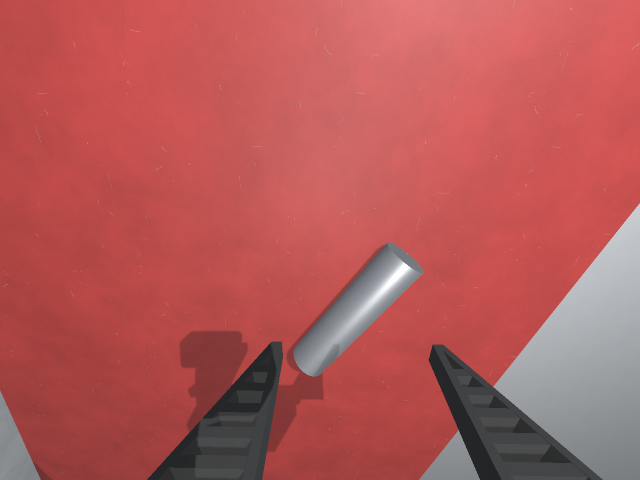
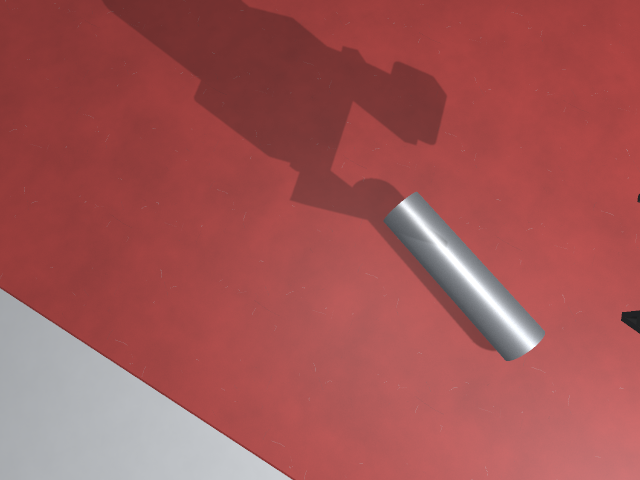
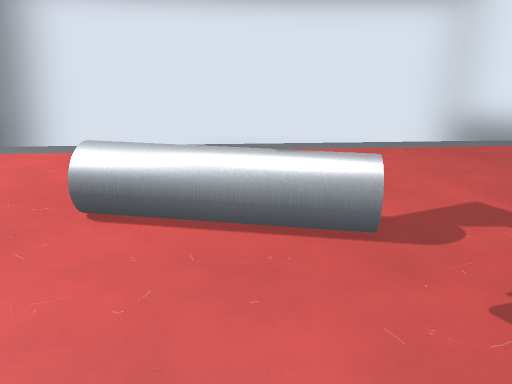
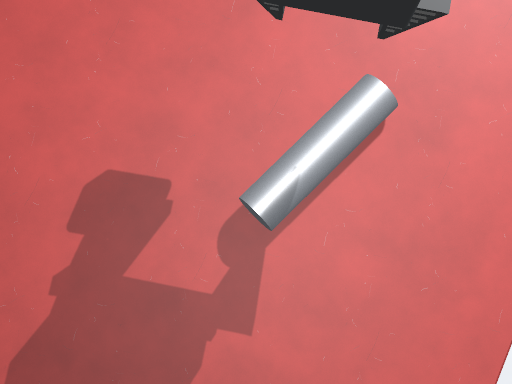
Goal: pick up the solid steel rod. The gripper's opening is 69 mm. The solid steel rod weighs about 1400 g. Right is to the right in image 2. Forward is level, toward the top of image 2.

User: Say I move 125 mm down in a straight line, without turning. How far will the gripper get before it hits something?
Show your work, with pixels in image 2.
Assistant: Path of the gripper's tip: (638, 257) to (534, 286)
Height above the table: 126 mm to 0 mm
After 94 mm, a finger hits the solid steel rod at (538, 326).
Answer: About 94 mm
